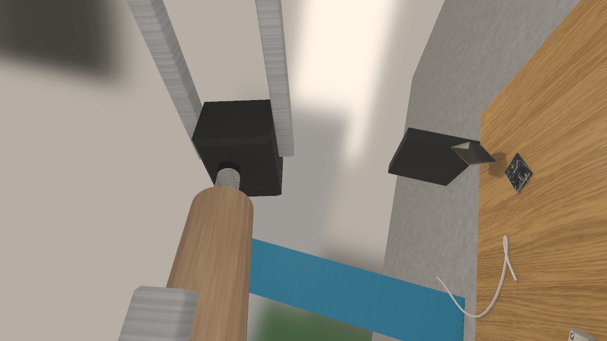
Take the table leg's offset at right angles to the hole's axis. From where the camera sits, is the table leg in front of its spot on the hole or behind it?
in front
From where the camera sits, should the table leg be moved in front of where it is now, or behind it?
behind
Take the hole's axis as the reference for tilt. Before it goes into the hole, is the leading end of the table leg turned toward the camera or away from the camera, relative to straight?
away
